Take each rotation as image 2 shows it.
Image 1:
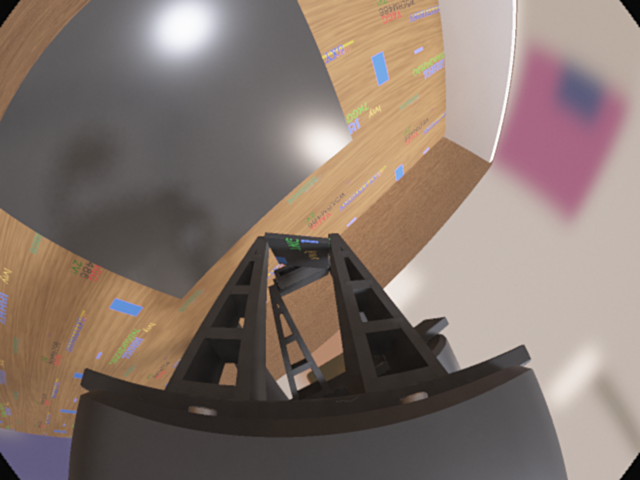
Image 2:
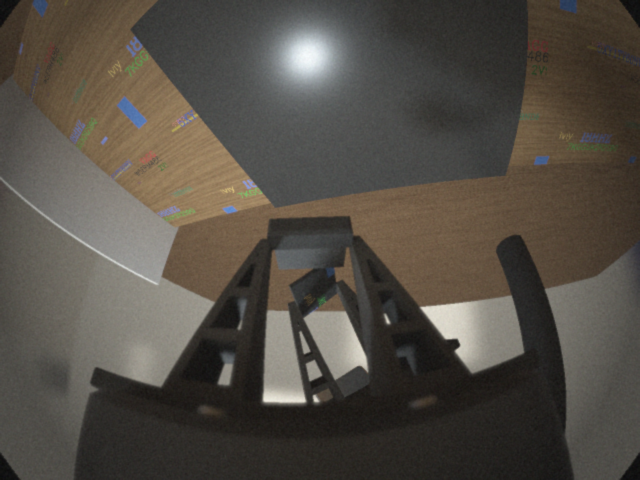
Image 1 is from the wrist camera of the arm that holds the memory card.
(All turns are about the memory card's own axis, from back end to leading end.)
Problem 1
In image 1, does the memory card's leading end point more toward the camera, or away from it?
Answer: away
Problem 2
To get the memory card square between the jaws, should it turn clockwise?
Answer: yes
